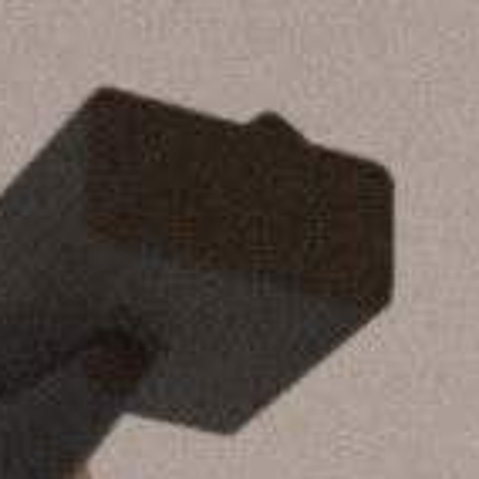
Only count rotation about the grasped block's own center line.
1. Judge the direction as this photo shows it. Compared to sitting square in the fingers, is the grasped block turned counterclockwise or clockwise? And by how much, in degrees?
30 degrees counterclockwise

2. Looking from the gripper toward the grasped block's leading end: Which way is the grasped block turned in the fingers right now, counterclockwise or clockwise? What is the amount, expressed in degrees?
30 degrees clockwise
